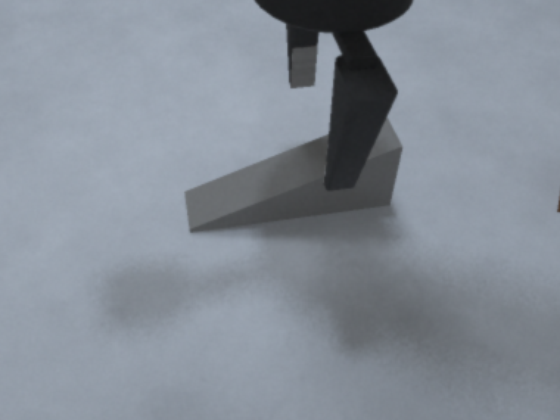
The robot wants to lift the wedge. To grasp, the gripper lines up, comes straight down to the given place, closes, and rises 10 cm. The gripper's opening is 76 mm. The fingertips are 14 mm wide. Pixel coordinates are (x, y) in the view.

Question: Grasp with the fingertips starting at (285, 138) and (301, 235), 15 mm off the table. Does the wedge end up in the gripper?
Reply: Yes.
